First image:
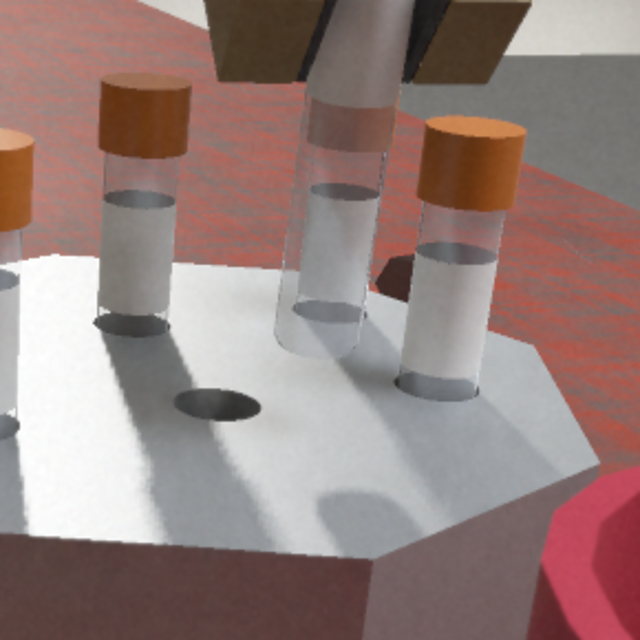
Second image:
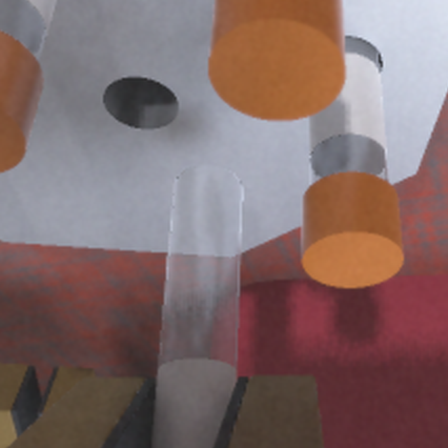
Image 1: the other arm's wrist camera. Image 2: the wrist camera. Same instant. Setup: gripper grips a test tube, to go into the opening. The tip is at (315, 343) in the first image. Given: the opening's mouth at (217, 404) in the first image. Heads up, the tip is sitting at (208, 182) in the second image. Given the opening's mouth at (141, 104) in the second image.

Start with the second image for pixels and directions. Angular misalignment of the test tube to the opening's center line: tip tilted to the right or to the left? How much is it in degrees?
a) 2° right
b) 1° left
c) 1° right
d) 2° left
d
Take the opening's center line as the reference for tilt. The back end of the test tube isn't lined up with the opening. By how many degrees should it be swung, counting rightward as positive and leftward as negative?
-2°
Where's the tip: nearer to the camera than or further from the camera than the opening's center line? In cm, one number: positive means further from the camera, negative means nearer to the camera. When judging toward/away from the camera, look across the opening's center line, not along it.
0.37
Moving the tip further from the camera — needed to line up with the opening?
no
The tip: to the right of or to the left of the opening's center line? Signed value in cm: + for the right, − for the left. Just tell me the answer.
1.15
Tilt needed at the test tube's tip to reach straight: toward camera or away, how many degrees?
Away, 5°
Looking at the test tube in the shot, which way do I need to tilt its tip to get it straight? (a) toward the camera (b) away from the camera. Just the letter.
b
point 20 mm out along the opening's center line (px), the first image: (230, 253)
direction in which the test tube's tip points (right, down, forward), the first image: [-0.07, 0.86, 0.51]
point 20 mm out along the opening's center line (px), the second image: (124, 206)
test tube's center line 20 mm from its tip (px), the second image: (201, 300)
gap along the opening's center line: 1.07 cm
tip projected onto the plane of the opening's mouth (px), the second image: (213, 130)
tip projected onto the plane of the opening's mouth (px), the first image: (305, 423)
